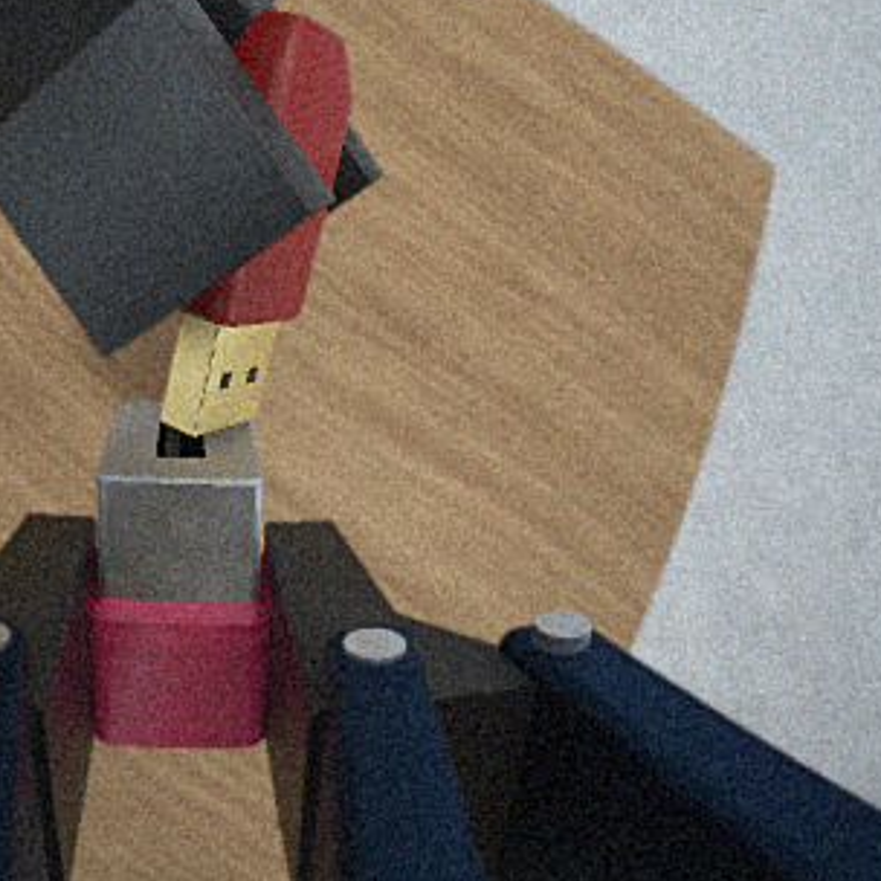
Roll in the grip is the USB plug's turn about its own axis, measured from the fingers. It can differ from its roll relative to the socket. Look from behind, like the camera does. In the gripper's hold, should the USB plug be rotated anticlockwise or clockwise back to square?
It should be rotated anticlockwise by 14 degrees.

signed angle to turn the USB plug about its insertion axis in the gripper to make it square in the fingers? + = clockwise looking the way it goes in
-14°

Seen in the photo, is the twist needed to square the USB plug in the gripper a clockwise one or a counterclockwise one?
It's a counterclockwise twist.

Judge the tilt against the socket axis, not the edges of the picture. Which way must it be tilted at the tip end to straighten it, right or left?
right

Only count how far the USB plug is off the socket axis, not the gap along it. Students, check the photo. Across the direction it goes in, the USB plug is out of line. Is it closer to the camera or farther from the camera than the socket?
Farther

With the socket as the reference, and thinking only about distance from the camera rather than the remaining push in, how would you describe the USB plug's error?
Further from the camera than the target

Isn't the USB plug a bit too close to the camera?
No

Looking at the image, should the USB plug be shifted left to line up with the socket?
Yes

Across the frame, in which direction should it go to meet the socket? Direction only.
left

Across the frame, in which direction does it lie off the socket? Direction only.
right

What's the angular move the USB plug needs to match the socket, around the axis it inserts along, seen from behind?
35 degrees counterclockwise

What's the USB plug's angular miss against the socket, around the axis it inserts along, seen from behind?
35 degrees clockwise
